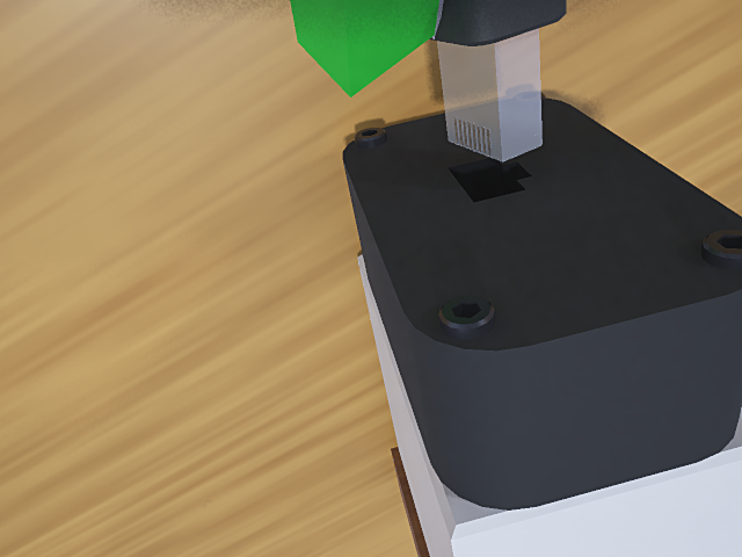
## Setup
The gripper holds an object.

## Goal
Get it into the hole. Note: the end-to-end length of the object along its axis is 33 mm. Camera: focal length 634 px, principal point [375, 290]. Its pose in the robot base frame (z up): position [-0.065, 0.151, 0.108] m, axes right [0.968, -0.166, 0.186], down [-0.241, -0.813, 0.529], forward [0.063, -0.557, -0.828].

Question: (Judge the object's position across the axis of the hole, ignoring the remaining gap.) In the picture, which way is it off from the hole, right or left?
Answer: right
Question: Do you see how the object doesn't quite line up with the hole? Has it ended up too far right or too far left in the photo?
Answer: It's ended up too far right.
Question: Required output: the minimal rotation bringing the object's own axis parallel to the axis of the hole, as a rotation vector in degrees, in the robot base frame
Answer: [1, 0, 0]
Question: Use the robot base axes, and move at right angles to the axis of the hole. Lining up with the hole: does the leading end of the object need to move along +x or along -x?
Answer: -x
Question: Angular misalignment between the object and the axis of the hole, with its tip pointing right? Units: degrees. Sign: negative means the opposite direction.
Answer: 0
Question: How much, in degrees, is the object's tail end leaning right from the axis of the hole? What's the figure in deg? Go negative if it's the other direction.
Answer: 0
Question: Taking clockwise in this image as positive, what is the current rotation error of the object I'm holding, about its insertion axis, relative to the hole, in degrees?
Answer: -19°
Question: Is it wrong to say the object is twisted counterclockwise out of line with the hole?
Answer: No
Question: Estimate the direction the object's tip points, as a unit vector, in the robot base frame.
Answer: [0.00, -1.00, 0.02]
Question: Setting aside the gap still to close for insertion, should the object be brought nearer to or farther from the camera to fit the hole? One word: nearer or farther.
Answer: nearer
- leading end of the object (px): [493, 144]
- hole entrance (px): [484, 178]
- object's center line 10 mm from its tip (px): [488, 68]
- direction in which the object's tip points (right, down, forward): [0.17, 0.82, 0.54]
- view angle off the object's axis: 69°
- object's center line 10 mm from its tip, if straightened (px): [488, 69]
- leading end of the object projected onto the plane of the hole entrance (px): [495, 174]
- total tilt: 1°
